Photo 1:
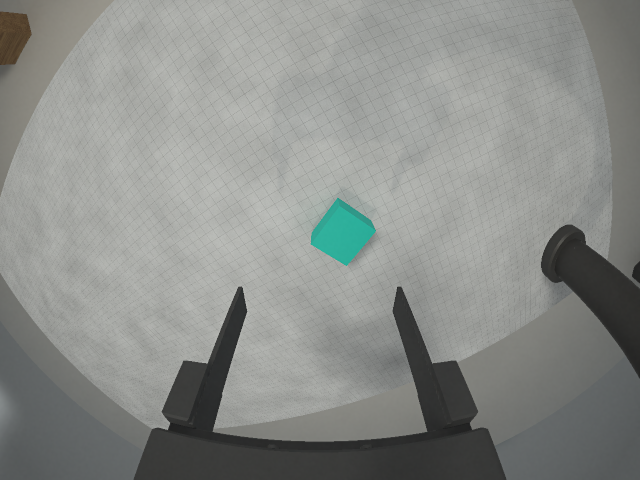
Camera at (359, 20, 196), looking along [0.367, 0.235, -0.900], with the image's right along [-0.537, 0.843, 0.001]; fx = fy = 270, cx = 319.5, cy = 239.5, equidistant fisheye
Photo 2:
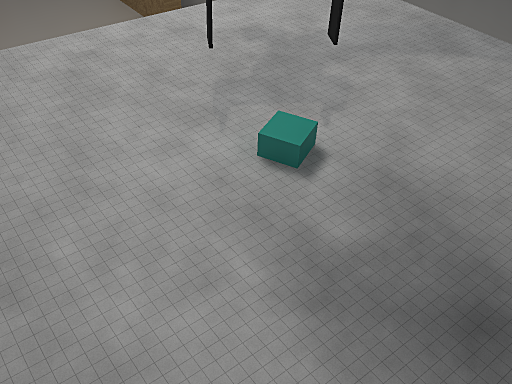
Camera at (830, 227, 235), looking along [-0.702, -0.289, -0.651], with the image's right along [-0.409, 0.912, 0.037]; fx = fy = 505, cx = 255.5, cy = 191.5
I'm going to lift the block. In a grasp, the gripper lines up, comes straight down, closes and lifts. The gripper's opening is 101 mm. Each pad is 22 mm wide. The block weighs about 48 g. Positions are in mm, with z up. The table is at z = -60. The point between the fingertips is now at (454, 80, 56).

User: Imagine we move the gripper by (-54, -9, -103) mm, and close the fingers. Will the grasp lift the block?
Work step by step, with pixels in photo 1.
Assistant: Open fingertips: (288, 186) and (396, 187)
Their height above the table: 13 mm
Way in: clear.
Between the pads: nothing. They close 4 mm to the side of it.
Answer: No
